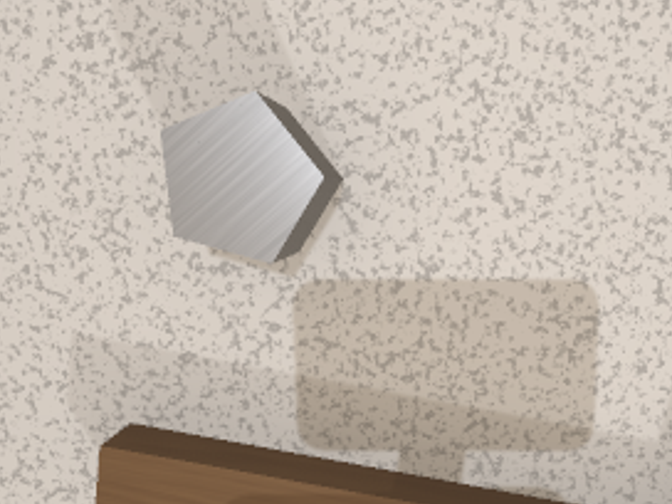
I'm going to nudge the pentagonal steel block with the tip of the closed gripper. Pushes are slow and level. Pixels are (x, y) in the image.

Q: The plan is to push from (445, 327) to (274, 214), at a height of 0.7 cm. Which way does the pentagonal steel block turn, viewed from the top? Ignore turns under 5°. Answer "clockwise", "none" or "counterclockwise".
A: clockwise

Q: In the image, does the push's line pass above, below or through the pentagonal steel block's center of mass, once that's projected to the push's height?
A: Below it

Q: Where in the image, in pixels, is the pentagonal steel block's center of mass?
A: (255, 181)

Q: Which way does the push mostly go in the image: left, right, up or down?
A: left
